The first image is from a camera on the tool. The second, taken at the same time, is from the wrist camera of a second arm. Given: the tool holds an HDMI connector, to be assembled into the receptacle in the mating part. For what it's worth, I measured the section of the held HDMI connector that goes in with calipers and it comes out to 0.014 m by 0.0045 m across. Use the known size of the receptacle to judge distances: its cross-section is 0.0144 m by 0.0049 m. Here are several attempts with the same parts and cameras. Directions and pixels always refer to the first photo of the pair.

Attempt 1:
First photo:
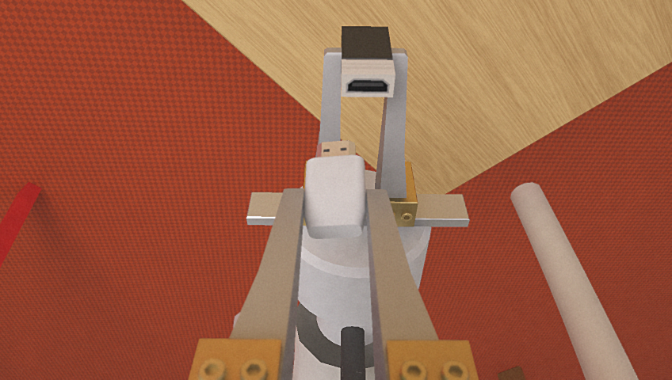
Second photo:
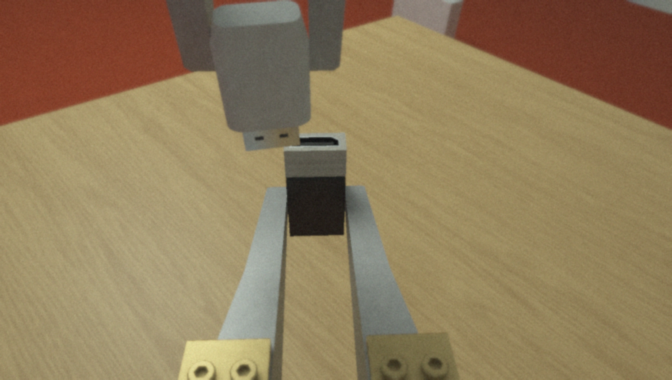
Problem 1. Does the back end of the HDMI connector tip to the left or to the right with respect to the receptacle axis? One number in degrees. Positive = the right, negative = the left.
-1
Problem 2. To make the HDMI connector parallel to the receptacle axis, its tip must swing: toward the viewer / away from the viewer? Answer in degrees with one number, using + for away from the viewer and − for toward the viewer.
10
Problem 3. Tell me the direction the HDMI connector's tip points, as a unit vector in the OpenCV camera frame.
[0.01, -0.82, 0.57]

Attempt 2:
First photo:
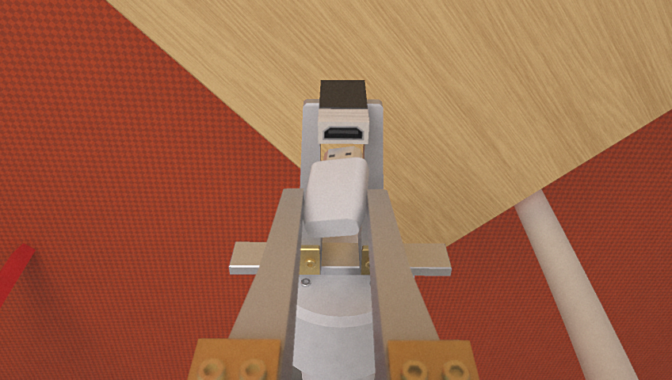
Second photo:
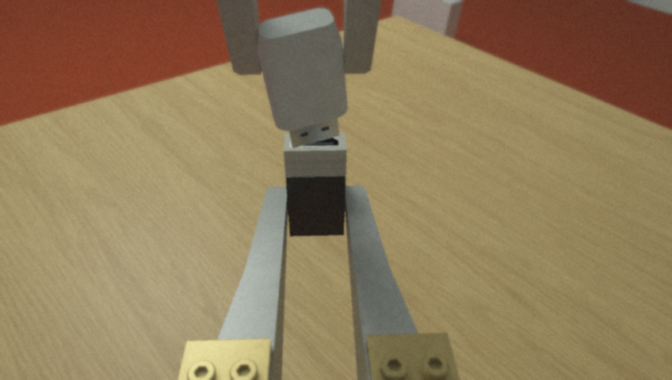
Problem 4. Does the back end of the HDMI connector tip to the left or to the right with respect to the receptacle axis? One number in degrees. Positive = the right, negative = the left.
-6
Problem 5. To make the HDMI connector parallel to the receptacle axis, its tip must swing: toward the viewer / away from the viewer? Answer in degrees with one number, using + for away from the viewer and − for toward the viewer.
9
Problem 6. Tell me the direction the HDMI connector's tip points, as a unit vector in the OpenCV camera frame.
[0.11, -0.73, 0.68]
